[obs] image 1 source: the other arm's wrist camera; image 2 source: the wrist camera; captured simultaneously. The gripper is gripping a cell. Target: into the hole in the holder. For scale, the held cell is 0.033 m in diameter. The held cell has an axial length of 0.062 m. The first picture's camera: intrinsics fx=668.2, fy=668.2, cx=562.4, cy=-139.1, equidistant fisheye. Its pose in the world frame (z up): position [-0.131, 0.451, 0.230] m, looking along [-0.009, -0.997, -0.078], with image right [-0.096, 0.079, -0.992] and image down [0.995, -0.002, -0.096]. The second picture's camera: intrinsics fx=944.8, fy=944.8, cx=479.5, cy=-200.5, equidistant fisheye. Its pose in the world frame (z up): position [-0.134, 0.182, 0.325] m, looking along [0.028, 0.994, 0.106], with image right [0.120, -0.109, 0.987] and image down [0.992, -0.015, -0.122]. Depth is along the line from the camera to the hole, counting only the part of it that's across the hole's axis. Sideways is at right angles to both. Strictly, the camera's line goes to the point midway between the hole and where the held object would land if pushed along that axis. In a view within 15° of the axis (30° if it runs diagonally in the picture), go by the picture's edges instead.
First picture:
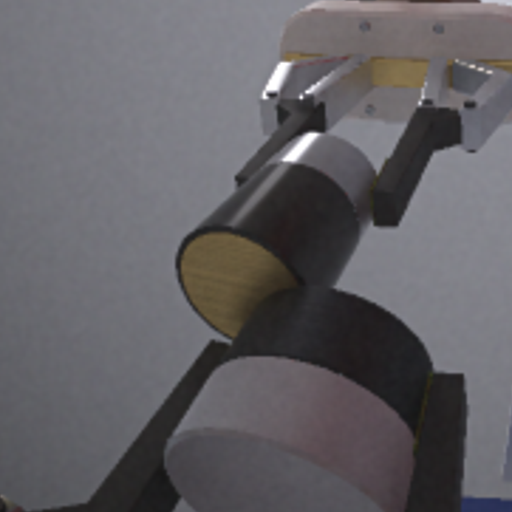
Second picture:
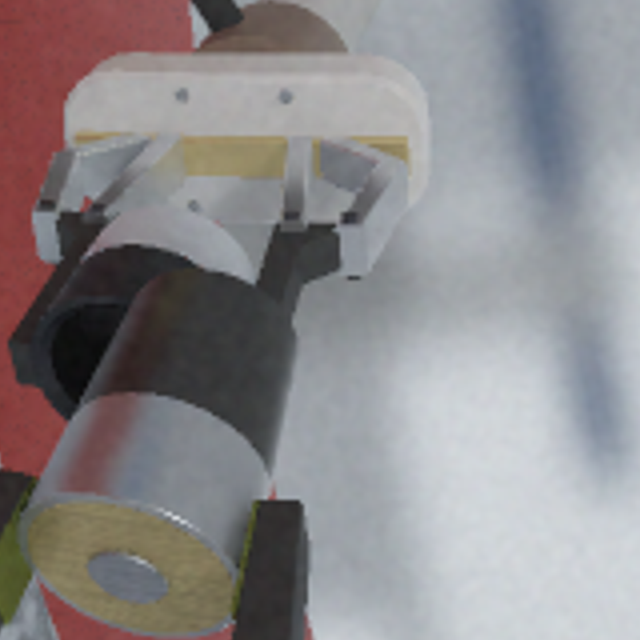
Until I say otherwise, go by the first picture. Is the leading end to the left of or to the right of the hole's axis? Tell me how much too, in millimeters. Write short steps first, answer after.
Leading end at (241, 292), hole at (337, 360)
Gap along the axis ≈ 2.3 mm
Pushed straight in, it lands at (237, 298)
Its miss has a component of 118.3 px to the left
Scale that way ≈ 4.83 px/mm
Offset = 118.3 / 4.83 = 24.5 mm
So: left, 24.5 mm

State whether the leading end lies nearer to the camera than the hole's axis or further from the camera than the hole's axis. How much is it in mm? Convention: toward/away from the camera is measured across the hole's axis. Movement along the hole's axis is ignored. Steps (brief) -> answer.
The first picture: leading end at (241, 292), hole at (337, 360)
The second picture: leading end at (212, 338), hole at (125, 380)
Let g be the gap along the axis, d the offset away from the first picture's camera, and s the offset to the right in the first picture
s ≈ -24.5 mm
In the first picture it looks 4.8 mm out along the axis: 0.72 g - 0.69 d - 0.08 s = 4.8
In the second picture it looks -15.0 mm out along the axis: 0.65 g + 0.4 d + 0.64 s = -15.0
Solving: g = 2.2 mm, d = -1.8 mm
So: nearer, 1.8 mm

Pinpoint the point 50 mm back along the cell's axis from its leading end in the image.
(315, 199)

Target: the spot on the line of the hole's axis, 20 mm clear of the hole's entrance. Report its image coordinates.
(359, 307)

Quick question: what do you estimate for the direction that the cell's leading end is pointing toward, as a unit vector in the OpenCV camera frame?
[0.01, -0.05, -1.00]

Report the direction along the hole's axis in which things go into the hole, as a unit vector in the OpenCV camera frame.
[0.03, -0.01, -1.00]

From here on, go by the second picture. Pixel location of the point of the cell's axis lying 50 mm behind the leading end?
(147, 521)

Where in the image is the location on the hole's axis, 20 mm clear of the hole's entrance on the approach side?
(97, 438)

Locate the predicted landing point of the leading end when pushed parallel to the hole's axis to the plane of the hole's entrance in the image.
(215, 332)

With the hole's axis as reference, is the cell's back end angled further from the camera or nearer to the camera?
further

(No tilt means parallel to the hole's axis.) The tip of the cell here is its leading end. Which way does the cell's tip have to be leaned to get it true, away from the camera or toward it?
Away
